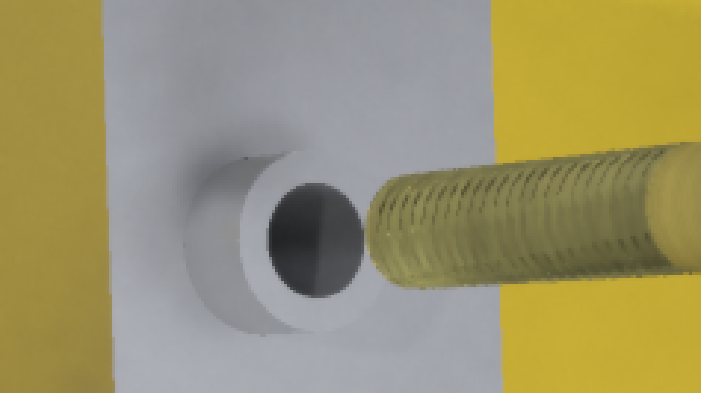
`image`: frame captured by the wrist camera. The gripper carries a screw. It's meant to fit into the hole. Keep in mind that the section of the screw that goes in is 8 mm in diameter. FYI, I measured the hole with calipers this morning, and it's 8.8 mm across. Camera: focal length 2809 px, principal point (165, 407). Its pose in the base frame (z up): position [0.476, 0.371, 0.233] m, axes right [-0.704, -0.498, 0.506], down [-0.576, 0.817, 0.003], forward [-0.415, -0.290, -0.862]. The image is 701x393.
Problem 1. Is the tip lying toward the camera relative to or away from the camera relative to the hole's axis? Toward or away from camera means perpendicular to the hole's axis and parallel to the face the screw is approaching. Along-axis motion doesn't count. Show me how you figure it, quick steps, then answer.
Tip at (408, 232), hole at (316, 240)
Gap along the axis ≈ 20.3 mm
Pushed straight in, it lands at (251, 246)
Its miss has a component of 65.6 px toward the camera
Scale that way ≈ 11.15 px/mm
Offset = 65.6 / 11.15 = 5.9 mm
Answer: toward
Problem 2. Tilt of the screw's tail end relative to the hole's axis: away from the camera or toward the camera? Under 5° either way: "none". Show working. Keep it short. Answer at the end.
Tip at (408, 232)
20 mm back along its center line: (595, 216)
If it were straight, that would be at (595, 216)
The difference has a component of 0.0 px toward the camera
At about 12.56 px/mm, that's 0.0 / 12.56 = 0.0 mm
Its tail end leans asin(0.0 / 20) = 0° that way
Answer: none
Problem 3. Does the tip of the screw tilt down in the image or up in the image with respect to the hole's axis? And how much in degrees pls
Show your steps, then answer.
Tip at (408, 232)
20 mm back along its center line: (595, 216)
If it were straight, that would be at (595, 216)
The difference has a component of 0.0 px down in the image
At about 16.03 px/mm, that's 0.0 / 16.03 = 0.0 mm
Its tail end leans asin(0.0 / 20) = 0° that way
Answer: 0°
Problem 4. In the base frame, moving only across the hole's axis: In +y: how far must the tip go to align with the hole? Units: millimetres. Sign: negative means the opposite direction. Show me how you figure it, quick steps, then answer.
Move down in the image ≈ 0.0 mm, along [-0.66, 0.75, 0.00]
Move away from the camera ≈ 5.9 mm, along [-0.75, -0.66, 0.00]
y: 0.0 × 0.75 + 5.9 × -0.66 = -3.9 mm
Answer: -3.9
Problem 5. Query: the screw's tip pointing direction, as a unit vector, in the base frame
[0.00, 0.00, -1.00]
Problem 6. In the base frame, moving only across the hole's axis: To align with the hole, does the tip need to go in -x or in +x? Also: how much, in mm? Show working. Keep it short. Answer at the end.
Move down in the image ≈ 0.0 mm, along [-0.66, 0.75, 0.00]
Move away from the camera ≈ 5.9 mm, along [-0.75, -0.66, 0.00]
x: 0.0 × -0.66 + 5.9 × -0.75 = -4.4 mm
Answer: -x, 4.4 mm
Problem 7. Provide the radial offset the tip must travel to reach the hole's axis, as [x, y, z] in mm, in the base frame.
[-4.4, -3.9, 0.0]
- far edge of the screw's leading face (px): (453, 228)
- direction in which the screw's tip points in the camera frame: [-0.51, 0.00, 0.86]
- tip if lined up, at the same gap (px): (477, 226)
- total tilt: 0°
